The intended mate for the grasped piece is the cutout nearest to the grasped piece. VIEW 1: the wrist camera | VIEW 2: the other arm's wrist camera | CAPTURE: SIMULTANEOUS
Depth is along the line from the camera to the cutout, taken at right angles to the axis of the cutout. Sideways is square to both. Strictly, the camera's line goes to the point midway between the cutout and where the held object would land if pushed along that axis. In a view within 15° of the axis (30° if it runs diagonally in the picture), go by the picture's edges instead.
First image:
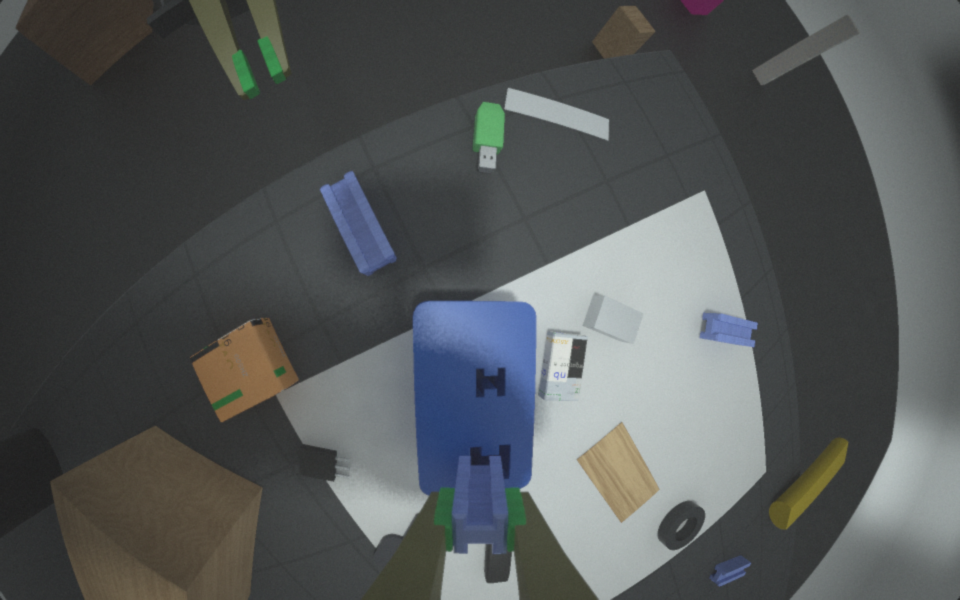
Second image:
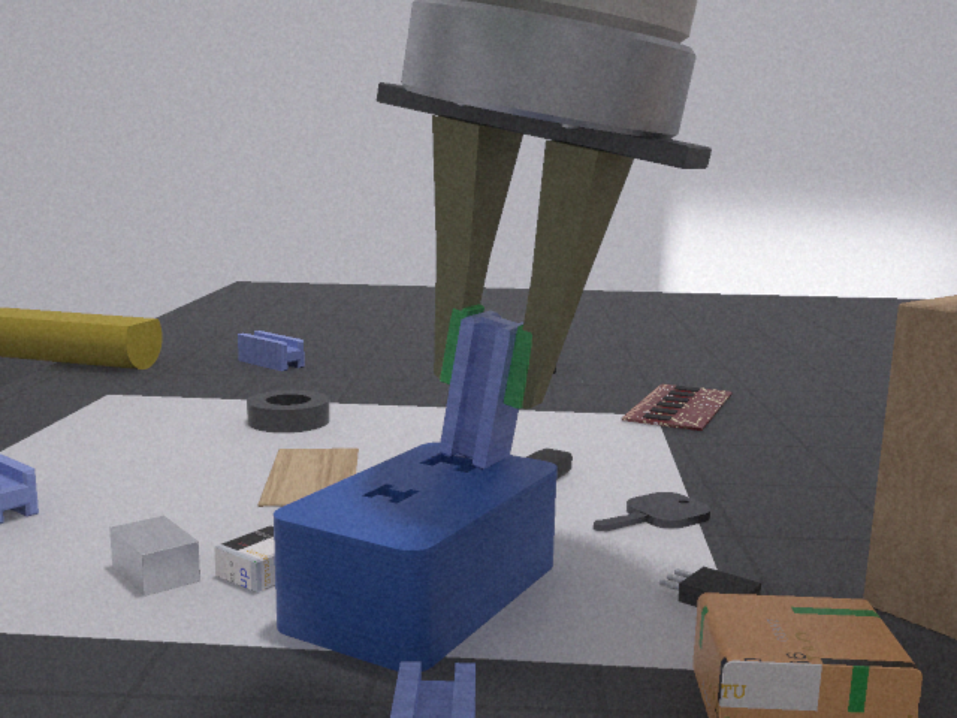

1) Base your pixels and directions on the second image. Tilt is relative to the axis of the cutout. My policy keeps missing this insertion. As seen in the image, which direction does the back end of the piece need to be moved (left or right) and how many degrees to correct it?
Left, 8.7 degrees
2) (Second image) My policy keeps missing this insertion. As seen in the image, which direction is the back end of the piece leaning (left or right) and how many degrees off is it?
Right, 8.7 degrees
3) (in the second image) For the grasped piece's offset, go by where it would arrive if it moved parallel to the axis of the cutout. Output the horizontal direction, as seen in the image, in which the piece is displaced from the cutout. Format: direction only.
right
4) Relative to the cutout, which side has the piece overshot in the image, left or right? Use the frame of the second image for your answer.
Right
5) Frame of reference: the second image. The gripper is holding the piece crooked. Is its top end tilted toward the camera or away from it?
toward
